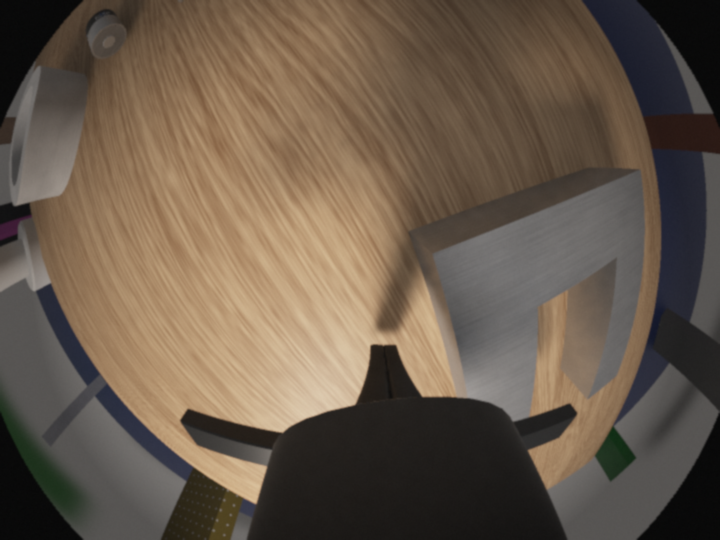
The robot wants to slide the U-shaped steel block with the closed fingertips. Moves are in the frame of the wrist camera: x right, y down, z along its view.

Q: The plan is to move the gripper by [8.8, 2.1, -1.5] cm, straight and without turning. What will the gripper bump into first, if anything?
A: The U-shaped steel block

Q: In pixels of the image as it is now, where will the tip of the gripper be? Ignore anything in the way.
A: [558, 377]
